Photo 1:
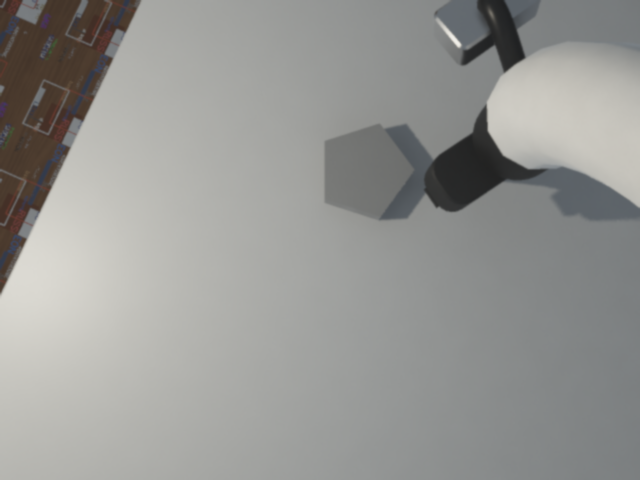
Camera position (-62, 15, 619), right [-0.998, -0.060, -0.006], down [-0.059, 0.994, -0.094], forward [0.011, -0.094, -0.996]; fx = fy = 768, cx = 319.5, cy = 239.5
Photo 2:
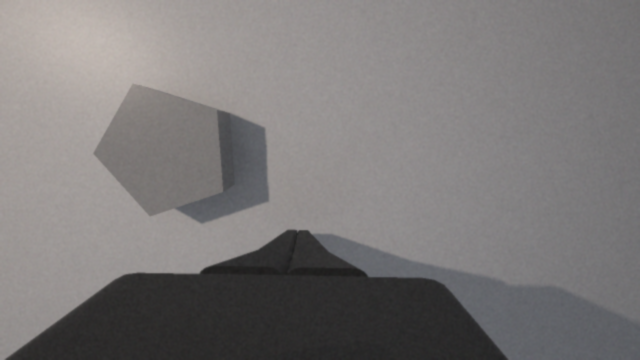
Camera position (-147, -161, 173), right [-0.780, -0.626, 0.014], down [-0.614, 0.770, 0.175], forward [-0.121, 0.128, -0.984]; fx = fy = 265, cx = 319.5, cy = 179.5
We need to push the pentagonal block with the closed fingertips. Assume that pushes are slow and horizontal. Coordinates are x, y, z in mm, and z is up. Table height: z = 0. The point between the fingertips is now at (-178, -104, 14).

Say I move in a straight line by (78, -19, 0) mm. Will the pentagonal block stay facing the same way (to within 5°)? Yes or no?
No

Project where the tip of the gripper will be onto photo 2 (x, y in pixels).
(213, 133)
